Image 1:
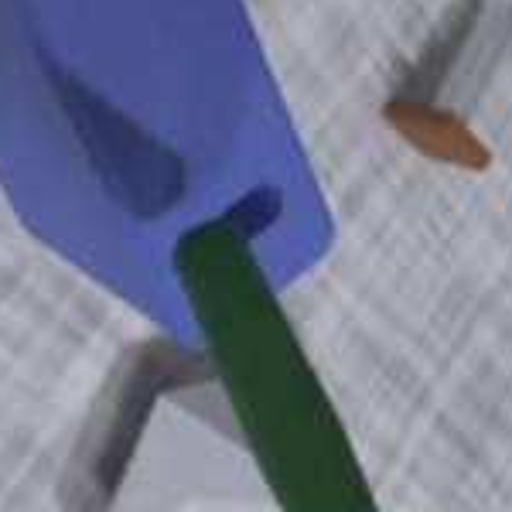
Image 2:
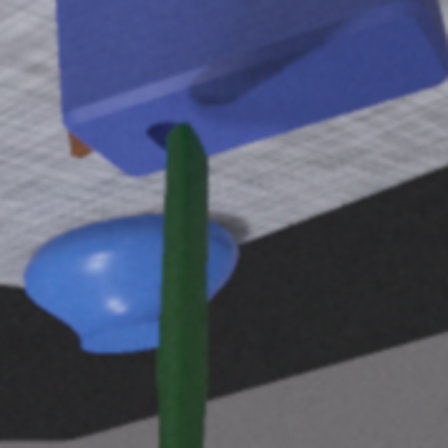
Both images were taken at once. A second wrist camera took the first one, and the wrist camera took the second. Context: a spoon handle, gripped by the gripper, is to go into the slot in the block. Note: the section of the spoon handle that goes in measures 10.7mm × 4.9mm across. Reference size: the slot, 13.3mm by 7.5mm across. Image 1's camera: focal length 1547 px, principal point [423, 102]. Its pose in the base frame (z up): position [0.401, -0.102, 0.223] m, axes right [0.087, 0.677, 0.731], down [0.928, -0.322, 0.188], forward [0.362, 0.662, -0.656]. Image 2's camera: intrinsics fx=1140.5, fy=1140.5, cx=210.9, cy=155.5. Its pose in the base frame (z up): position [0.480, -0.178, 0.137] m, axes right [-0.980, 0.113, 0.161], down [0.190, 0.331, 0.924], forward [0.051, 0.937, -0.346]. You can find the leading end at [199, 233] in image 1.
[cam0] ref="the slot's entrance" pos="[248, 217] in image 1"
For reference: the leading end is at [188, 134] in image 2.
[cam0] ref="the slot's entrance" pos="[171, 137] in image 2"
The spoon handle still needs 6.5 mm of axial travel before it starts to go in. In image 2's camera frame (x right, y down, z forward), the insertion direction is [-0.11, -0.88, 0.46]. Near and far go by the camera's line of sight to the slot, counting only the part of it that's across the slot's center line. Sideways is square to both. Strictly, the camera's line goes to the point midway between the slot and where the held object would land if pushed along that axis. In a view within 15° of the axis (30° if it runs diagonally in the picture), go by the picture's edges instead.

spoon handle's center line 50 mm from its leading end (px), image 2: [183, 356]
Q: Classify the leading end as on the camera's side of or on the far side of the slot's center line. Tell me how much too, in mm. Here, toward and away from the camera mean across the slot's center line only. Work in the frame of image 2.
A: camera's side, 12.5 mm
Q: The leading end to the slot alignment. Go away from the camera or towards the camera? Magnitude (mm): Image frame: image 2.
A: away, 12.5 mm
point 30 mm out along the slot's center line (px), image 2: [186, 280]
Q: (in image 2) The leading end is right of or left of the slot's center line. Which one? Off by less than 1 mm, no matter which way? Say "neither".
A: right
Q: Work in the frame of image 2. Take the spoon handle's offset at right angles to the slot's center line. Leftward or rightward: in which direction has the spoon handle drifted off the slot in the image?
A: Rightward
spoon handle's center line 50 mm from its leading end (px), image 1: [298, 441]
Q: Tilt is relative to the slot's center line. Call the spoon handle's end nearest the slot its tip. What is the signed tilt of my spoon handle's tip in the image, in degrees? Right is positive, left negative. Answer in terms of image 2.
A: 5°
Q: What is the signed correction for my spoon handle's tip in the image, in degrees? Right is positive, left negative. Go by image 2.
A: -5°
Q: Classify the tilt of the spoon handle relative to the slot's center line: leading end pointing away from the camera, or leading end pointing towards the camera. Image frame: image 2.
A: away
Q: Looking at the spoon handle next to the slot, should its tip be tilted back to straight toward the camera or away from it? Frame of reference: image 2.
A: Its tip should be tilted back toward the camera.
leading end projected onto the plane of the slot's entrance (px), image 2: [184, 103]
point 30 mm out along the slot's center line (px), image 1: [372, 287]
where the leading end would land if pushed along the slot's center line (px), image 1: [175, 218]
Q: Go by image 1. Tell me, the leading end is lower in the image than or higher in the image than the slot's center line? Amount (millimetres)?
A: lower, 5.4 mm
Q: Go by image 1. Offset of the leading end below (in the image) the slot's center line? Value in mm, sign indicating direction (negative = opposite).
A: 5.4
